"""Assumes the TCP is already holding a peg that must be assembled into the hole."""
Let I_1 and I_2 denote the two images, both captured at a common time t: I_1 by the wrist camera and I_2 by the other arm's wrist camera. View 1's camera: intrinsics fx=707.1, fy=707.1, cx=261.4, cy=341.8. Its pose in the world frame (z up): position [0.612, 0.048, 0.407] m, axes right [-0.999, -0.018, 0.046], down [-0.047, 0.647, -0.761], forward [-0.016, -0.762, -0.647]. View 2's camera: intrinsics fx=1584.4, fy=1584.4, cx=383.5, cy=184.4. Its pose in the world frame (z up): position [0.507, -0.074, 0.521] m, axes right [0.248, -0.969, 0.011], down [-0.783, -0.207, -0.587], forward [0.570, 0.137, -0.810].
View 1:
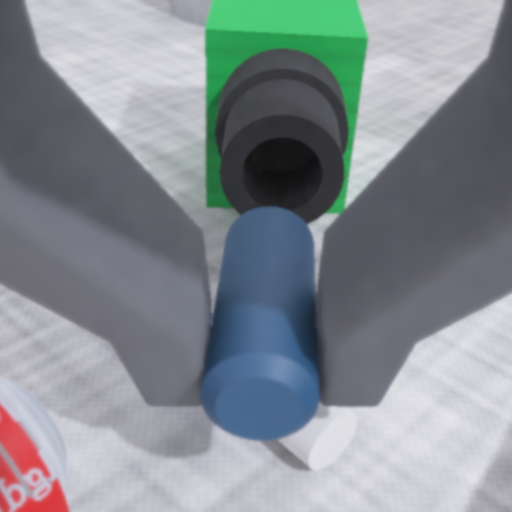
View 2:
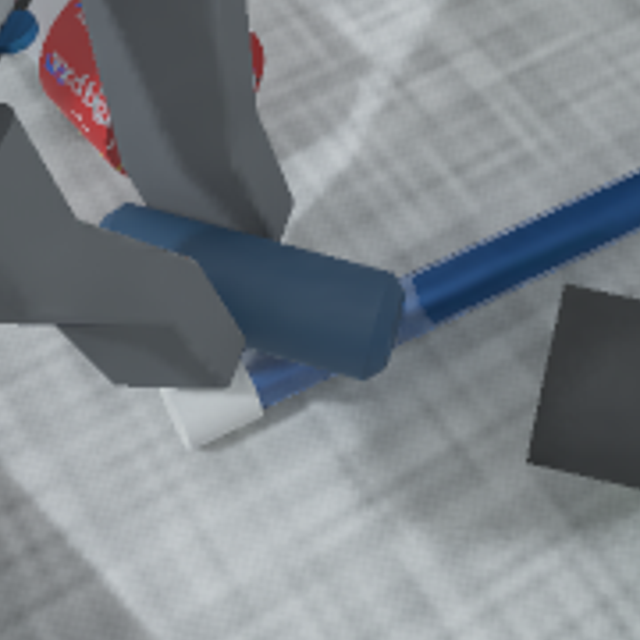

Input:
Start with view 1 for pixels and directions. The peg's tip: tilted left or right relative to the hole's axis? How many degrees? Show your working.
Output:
Tip at (270, 240)
30 mm back along its center line: (262, 355)
If it were straight, that would be at (267, 363)
The difference has a component of 5.4 px left
At about 7.61 px/mm, that's 5.4 / 7.61 = 0.7 mm
Its rear end leans asin(0.7 / 30) = 1° that way, so its tip points right
Final answer: 1 degree right
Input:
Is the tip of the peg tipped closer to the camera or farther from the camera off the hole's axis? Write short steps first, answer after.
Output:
If it were straight, the peg would be seen about 32° from end-on
It's seen about 30° from end-on
Its rear end leans 32 - 30 = 2° closer to the camera, so its tip points farther from the camera
Final answer: farther
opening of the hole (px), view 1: (282, 175)
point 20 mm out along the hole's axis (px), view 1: (282, 232)
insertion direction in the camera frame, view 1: [0.02, -0.65, 0.76]
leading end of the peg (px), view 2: (394, 331)
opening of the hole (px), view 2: (545, 372)
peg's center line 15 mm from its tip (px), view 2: (283, 300)
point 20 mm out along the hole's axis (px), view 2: (391, 337)
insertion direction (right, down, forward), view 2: [0.97, 0.21, -0.14]
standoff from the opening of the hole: 20.1 mm
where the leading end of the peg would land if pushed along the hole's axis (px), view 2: (547, 365)
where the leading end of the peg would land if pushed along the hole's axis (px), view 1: (271, 182)
